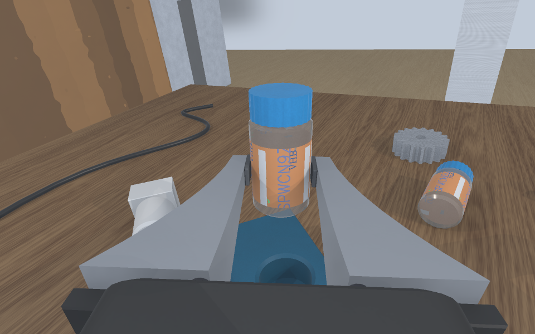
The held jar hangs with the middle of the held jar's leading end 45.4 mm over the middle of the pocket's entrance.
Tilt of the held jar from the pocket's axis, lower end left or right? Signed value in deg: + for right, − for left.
-3.8
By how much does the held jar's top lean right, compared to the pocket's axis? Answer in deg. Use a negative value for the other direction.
3.8
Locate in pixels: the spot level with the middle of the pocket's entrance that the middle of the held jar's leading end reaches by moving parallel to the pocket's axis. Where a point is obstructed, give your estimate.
[286, 264]
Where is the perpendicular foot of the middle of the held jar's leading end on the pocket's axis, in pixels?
[279, 212]
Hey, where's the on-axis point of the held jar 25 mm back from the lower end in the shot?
[280, 159]
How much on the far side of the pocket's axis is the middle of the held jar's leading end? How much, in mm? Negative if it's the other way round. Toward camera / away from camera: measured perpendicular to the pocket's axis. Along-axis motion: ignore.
8
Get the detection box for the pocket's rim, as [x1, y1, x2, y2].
[258, 255, 311, 299]
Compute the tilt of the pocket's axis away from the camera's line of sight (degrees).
40.5
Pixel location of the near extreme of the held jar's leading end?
[282, 217]
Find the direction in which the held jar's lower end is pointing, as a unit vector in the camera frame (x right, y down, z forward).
[0.03, 0.88, 0.47]
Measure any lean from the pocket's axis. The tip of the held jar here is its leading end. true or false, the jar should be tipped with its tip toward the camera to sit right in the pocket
false
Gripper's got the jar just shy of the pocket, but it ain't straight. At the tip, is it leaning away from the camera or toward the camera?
Toward
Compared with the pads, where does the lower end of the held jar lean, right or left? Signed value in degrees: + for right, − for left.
1.4
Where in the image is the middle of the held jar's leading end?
[280, 203]
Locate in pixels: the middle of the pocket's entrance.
[285, 275]
